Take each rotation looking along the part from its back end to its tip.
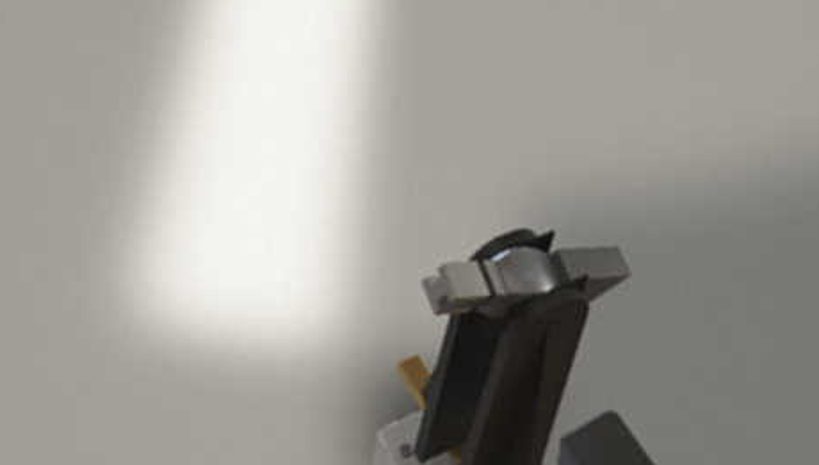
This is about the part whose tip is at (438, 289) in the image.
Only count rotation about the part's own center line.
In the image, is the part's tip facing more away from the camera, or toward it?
toward
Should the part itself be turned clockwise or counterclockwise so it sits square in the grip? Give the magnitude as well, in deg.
15 degrees clockwise
